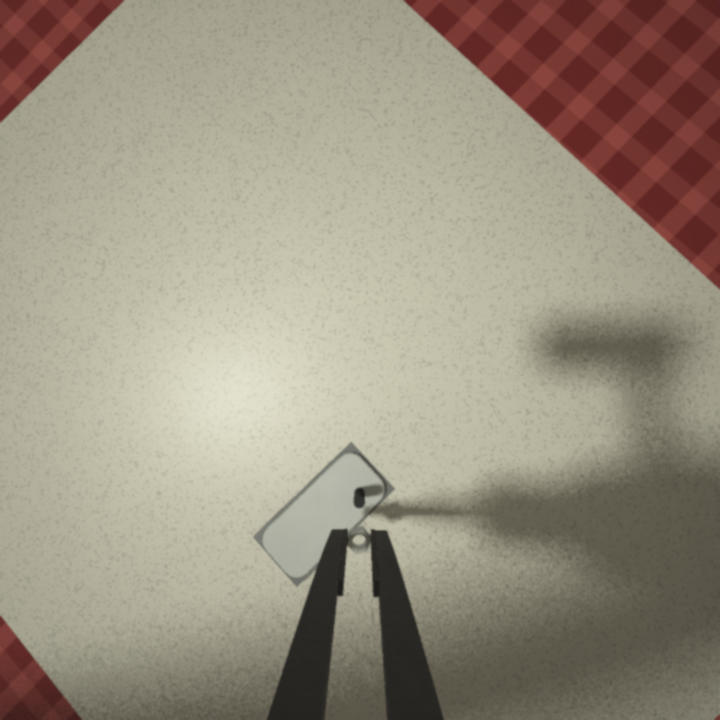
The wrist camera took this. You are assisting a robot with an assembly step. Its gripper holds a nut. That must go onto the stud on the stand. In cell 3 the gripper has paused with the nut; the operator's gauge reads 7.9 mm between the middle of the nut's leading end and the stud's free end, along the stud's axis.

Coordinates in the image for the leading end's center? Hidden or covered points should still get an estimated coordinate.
[358, 537]
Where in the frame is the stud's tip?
[359, 502]
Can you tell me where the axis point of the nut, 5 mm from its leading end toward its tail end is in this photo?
[359, 542]
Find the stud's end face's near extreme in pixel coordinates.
[359, 496]
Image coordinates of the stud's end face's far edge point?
[359, 508]
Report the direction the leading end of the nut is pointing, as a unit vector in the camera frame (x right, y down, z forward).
[-0.05, 0.10, 0.99]
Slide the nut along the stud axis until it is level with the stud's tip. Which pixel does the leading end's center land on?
[358, 531]
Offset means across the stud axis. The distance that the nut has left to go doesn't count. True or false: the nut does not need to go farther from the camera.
True
